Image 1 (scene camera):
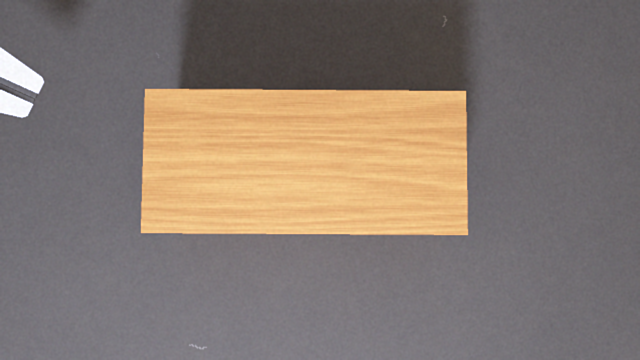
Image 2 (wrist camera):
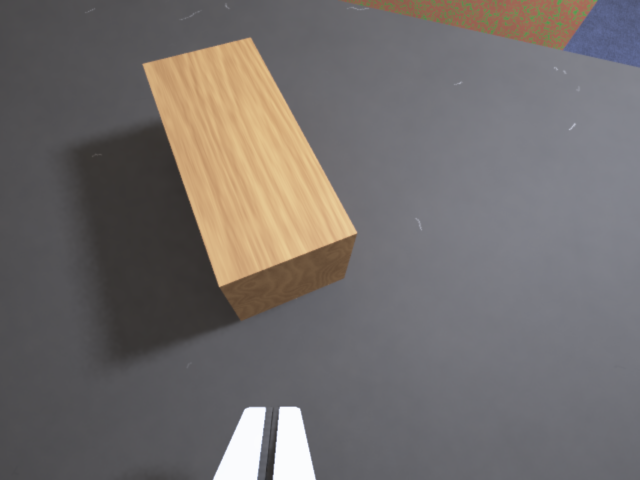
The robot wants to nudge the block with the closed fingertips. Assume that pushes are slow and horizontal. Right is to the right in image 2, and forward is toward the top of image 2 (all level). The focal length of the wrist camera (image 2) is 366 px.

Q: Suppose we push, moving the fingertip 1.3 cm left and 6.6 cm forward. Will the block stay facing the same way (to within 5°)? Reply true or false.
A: true
